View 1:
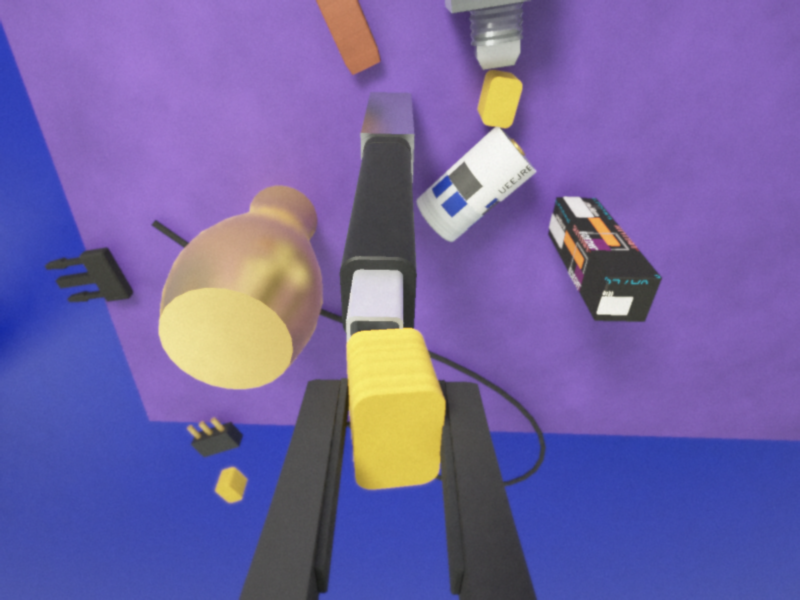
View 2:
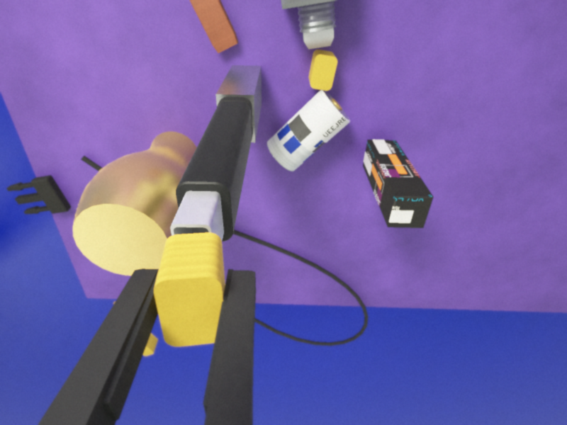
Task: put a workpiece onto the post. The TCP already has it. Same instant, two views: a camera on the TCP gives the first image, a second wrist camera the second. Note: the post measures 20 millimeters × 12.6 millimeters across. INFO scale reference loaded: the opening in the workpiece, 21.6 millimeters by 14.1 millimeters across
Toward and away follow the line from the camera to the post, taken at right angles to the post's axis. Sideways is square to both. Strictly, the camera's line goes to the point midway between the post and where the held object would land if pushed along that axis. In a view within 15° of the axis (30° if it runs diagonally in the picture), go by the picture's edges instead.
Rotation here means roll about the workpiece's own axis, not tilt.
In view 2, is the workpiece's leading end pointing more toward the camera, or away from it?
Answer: away
